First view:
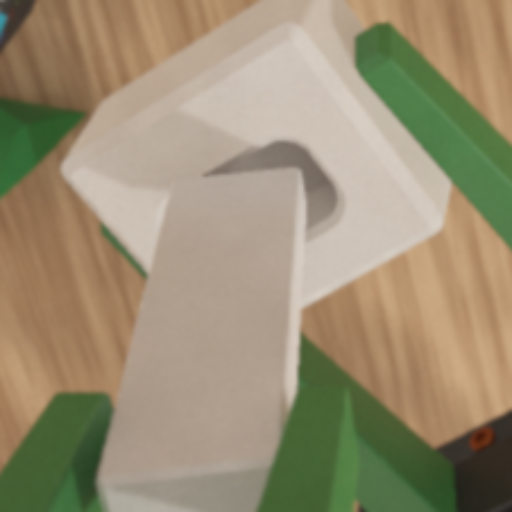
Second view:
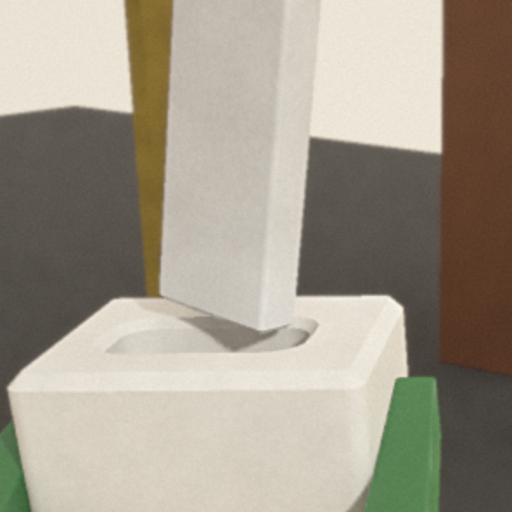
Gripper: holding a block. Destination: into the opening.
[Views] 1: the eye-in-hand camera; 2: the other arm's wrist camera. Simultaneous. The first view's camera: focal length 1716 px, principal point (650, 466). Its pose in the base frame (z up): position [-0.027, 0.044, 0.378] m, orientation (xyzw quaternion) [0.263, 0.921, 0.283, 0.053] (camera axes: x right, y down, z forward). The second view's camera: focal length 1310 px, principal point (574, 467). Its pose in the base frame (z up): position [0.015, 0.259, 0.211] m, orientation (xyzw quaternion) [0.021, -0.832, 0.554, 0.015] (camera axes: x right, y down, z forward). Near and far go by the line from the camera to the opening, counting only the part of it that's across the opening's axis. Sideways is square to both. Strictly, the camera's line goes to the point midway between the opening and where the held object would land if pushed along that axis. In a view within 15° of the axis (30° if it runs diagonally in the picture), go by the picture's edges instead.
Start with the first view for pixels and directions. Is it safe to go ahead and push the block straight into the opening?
No. Tilt the block's tail end 5° left and 9° away from the camera, pivoting on its tip. Roll it 28° counterclockwise, as seen from its tail end. Move the block 3.0 mm away from the camera. Then slide it straight in.
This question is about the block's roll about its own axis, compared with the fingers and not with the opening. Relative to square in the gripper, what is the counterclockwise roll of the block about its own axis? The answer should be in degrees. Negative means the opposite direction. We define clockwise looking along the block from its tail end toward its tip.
1
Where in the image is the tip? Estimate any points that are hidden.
(239, 193)
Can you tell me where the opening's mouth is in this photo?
(250, 213)
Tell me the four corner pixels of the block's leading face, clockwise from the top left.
(177, 182), (295, 170), (301, 203), (184, 215)
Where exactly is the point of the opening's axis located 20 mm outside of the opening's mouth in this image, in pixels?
(219, 285)
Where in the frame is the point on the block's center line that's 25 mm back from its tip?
(228, 266)
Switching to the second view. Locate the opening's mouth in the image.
(207, 334)
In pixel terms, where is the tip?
(225, 313)
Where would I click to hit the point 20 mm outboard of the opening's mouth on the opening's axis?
(186, 167)
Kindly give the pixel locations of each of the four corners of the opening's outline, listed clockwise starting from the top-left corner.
(92, 351), (129, 320), (315, 318), (293, 349)
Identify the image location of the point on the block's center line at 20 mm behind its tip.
(236, 151)
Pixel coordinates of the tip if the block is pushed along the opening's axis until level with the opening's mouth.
(226, 325)
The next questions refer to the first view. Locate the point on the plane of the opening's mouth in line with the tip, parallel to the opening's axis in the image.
(242, 188)
